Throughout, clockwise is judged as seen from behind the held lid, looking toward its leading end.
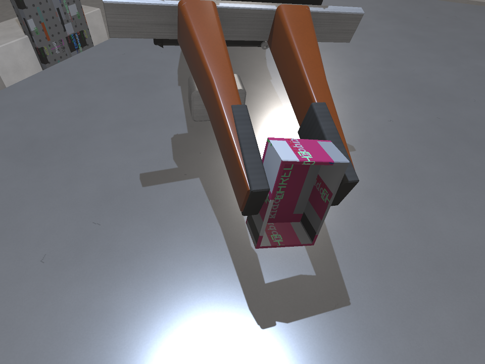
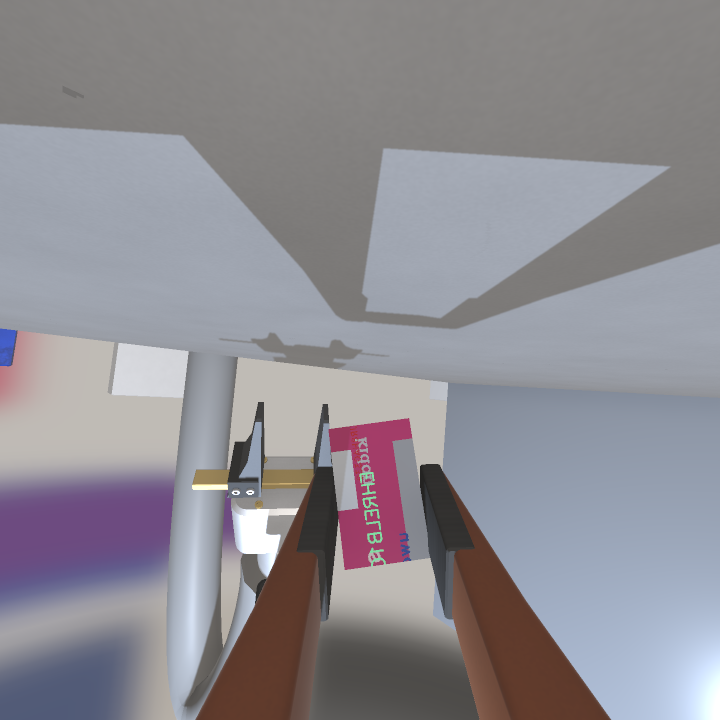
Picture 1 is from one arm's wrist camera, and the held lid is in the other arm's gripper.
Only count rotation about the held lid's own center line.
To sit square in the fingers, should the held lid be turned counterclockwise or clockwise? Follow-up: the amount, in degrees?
clockwise, 6°

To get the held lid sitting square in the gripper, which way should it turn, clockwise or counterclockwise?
clockwise
